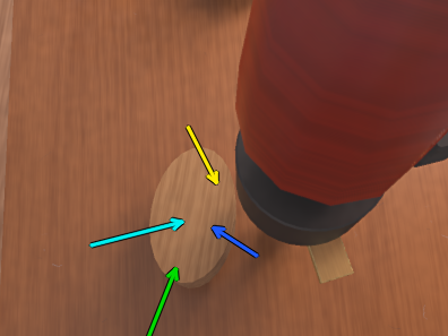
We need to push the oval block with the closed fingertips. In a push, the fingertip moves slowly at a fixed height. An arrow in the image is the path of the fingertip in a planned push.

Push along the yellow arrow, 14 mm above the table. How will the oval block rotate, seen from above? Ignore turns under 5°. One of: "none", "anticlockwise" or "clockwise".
clockwise
